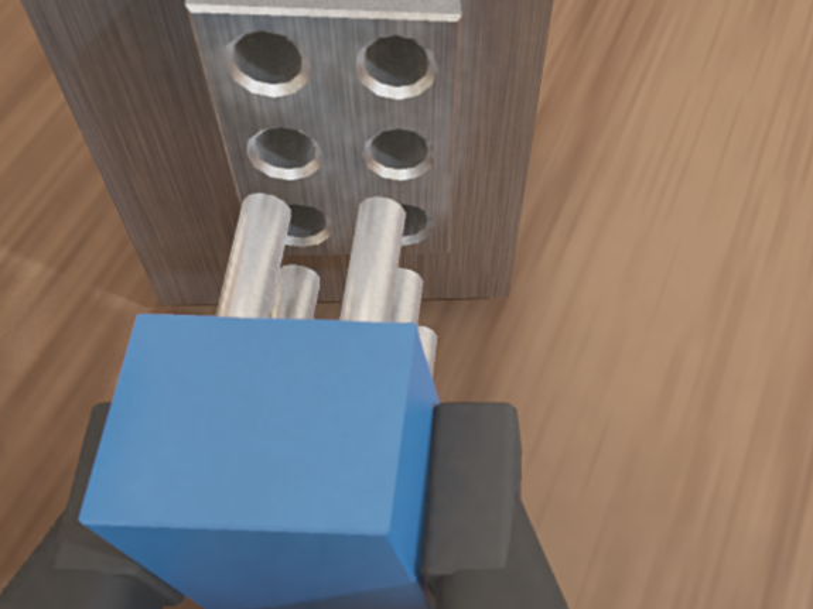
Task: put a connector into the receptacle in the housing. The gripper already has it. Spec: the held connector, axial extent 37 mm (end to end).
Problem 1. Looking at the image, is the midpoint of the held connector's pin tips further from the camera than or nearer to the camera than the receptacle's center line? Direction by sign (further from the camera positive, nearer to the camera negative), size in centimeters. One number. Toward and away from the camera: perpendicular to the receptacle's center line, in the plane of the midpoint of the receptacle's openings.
1.15
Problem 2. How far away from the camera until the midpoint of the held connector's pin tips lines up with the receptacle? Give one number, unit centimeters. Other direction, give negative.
-1.15
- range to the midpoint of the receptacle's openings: 10.6 cm
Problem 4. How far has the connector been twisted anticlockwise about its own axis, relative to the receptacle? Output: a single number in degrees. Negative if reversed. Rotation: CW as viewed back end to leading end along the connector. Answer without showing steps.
9
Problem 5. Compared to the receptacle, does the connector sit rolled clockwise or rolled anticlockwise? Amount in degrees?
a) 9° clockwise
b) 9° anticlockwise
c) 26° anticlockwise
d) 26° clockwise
b
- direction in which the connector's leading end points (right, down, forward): [0.04, -0.91, 0.42]
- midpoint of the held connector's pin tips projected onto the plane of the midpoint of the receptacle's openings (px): (348, 222)
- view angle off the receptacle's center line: 48°
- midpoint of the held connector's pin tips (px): (350, 278)
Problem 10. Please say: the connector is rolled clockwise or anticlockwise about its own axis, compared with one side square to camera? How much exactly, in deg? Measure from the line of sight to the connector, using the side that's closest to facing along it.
anticlockwise, 18°
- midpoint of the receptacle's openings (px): (343, 154)
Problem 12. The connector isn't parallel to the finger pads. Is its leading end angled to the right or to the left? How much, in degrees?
right, 2°
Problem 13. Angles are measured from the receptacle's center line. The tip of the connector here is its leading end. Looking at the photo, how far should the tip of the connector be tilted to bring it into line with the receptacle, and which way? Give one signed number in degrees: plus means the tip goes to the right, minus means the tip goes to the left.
-10°
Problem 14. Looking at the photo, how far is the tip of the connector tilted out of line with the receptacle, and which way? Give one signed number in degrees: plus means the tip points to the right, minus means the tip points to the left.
10°
